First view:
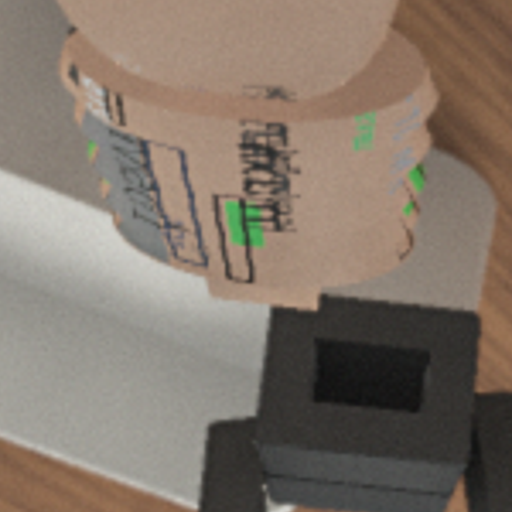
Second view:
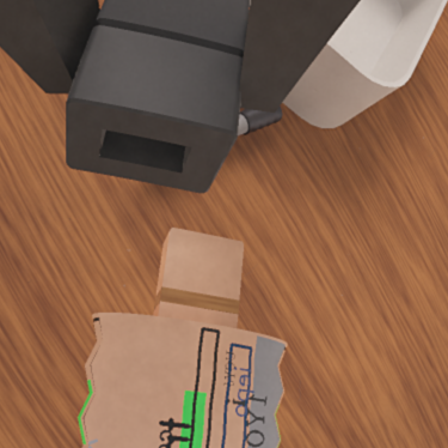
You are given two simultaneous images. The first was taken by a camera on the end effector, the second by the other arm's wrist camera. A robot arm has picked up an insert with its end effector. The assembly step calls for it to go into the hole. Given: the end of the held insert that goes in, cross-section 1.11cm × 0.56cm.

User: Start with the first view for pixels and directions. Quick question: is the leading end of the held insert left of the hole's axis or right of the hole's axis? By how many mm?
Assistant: Left, 10.4 mm

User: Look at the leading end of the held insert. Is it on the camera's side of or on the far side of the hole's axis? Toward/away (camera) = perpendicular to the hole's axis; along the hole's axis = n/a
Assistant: Far side

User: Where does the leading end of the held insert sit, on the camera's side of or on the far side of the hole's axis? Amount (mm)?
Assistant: Far side, 7.9 mm
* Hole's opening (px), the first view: [369, 375]
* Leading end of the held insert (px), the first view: [267, 280]
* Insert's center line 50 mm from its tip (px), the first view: [240, 19]
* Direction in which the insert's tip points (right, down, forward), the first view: [-0.06, 0.22, 0.97]
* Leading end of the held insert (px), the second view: [203, 241]
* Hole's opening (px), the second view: [143, 151]
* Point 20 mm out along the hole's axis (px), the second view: [119, 283]
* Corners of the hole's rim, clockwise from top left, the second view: [102, 129], [192, 147], [181, 173], [99, 157]
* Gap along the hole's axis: 9.2 mm
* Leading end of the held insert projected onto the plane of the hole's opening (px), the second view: [209, 188]
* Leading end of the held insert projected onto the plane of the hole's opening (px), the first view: [271, 309]

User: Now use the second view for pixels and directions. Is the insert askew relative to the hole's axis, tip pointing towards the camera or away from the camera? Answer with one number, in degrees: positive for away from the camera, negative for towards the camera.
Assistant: -1
